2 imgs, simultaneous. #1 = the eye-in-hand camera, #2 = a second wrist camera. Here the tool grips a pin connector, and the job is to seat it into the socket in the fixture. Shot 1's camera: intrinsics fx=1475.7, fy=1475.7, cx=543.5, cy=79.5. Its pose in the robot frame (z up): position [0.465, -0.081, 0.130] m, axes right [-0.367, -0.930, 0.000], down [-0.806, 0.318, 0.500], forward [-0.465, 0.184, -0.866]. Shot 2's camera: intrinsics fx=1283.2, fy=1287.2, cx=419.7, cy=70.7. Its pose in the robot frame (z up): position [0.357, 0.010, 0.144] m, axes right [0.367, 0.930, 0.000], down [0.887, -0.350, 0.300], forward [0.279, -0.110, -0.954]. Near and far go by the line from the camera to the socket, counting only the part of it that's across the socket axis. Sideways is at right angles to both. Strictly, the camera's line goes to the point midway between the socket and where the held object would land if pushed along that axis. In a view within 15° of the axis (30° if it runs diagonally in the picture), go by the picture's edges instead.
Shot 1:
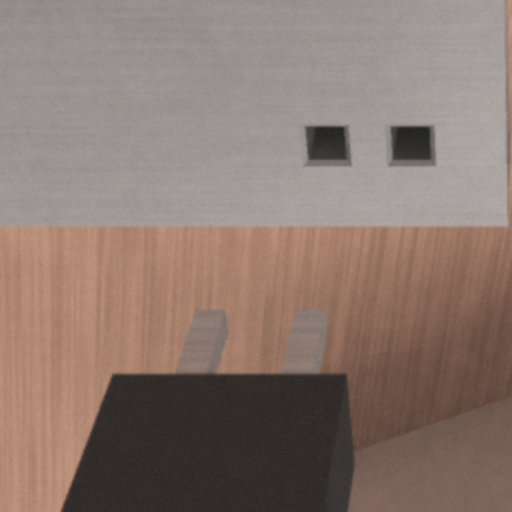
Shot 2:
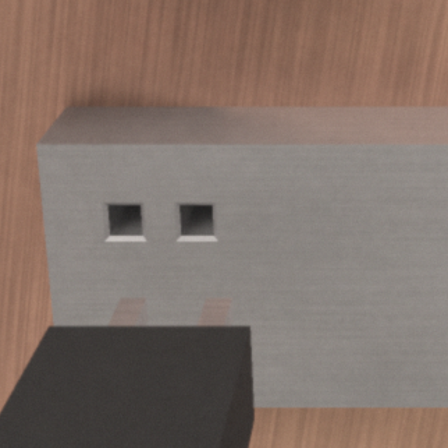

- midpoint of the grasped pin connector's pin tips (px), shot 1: (261, 321)
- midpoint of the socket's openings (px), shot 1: (368, 146)
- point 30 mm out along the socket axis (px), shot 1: (327, 357)
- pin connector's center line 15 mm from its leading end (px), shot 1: (227, 454)
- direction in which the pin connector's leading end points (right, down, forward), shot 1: [0.00, -0.50, 0.87]
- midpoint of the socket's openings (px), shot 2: (160, 222)
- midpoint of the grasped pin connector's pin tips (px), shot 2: (177, 309)
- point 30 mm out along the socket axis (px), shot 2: (95, 360)
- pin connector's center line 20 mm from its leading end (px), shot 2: (131, 430)
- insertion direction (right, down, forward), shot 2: [0.00, -0.30, 0.95]
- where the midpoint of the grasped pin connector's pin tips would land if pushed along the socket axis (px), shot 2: (215, 208)
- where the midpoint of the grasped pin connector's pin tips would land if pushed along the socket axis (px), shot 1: (303, 161)

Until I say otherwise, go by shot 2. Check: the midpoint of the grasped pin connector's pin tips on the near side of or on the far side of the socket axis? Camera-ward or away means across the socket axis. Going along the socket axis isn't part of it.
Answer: near side

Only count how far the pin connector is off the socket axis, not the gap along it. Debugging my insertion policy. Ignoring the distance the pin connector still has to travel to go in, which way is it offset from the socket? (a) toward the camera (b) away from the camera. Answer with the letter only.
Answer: a

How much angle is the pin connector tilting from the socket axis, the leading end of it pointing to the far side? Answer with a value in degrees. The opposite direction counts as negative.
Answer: 0

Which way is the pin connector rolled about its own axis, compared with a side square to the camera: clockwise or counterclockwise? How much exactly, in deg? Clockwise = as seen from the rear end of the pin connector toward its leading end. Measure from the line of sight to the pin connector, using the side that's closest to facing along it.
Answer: counterclockwise, 22 deg
